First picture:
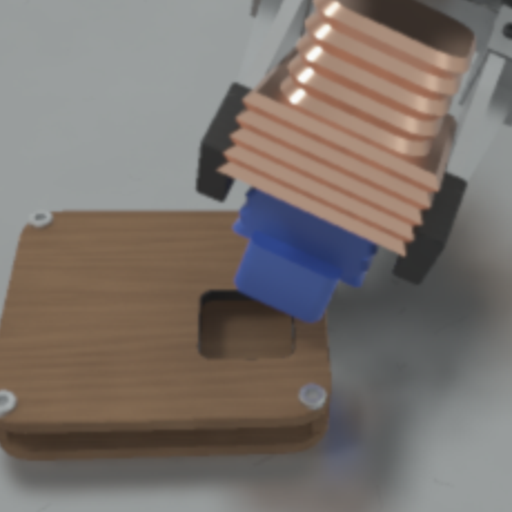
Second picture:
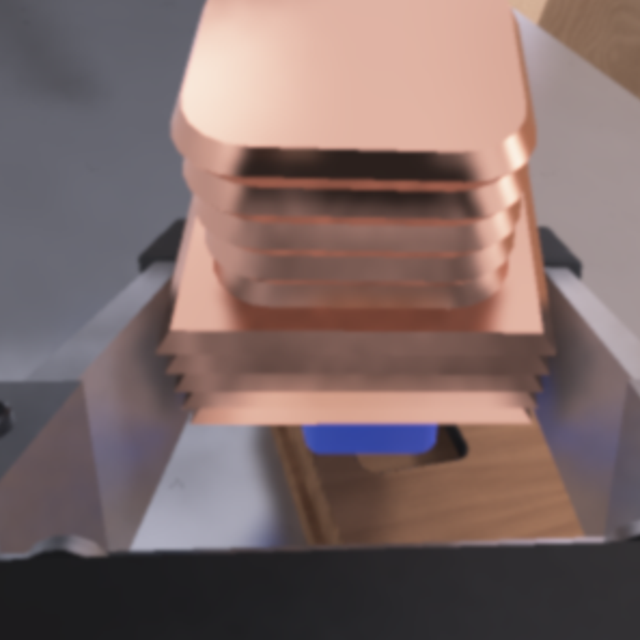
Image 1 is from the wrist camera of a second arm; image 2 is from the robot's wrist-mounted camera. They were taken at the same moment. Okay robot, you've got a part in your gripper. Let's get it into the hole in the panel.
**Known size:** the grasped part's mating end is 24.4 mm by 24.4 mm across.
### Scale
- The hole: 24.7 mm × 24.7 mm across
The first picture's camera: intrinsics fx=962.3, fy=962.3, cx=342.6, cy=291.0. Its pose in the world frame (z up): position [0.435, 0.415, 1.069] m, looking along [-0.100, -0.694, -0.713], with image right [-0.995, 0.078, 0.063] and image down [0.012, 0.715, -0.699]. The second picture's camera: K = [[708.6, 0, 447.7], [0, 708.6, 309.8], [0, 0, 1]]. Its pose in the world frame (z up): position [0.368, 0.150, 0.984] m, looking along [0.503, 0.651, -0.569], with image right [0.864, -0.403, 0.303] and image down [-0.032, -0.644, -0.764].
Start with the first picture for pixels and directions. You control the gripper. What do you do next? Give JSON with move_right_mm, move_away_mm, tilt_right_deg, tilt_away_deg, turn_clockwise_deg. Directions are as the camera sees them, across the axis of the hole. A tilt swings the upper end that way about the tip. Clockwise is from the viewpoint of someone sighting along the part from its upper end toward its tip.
{"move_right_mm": -10.2, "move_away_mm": -3.2, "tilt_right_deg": -19, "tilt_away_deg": -11, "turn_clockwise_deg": -19}

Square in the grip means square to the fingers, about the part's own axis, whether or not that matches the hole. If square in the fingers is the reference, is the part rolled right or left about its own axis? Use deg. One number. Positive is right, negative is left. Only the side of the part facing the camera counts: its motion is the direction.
-1
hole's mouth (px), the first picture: [246, 322]
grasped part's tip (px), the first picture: [284, 286]
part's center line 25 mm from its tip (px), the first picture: [318, 208]
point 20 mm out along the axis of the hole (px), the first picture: [245, 269]
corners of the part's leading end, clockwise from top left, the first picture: [256, 249], [333, 284], [314, 326], [232, 288]
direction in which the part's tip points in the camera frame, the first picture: [-0.37, 0.78, 0.50]
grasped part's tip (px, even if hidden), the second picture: [372, 398]
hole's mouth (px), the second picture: [399, 419]
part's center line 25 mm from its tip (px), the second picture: [369, 326]
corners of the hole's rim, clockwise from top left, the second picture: [327, 383], [427, 374], [472, 456], [364, 473]
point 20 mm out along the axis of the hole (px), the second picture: [425, 351]
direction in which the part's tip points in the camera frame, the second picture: [-0.07, 0.58, 0.81]
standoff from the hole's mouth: 10.9 mm
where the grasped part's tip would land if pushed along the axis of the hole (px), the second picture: [359, 435]
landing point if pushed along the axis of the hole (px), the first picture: [283, 314]

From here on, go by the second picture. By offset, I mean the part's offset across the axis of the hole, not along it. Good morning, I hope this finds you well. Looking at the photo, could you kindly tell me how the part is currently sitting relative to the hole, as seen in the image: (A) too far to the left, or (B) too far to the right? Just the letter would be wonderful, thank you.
A

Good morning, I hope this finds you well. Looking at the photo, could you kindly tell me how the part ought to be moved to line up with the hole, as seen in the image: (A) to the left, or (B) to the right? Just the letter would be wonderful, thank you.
B
